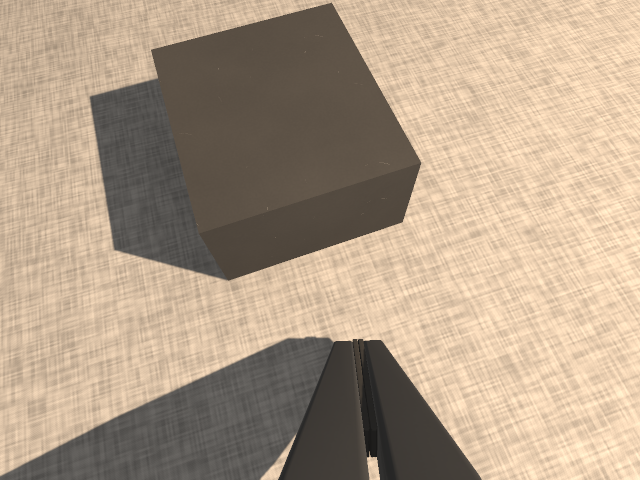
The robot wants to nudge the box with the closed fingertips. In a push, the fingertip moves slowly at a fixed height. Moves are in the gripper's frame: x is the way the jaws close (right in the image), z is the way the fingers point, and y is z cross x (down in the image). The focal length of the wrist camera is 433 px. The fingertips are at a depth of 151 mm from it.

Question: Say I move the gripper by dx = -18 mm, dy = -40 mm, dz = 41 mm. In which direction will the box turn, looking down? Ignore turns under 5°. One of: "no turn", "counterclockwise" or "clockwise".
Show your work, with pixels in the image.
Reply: The push goes from (357, 350) to (304, 208).
In the image, it goes mostly up.
The center of mass is at (281, 139). Projected to the push's height, it's at (283, 152).
The push's line passes through the center of mass.
Pushing up, through the center of mass, slides it with almost no turn.
Answer: no turn

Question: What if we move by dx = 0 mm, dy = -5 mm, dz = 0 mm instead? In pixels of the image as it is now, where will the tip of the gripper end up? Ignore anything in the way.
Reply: (357, 338)

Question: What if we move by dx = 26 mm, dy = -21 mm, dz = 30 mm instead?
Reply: (416, 260)

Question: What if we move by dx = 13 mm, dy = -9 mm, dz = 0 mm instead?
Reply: (395, 327)
